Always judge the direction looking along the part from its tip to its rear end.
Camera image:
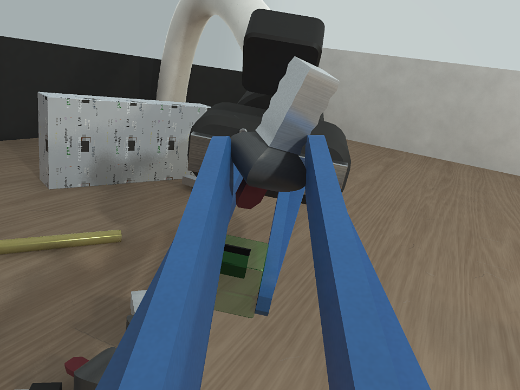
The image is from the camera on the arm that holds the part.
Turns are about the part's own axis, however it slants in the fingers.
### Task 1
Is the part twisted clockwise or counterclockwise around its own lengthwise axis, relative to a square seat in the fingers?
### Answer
Clockwise

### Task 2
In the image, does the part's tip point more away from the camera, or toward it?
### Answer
Away
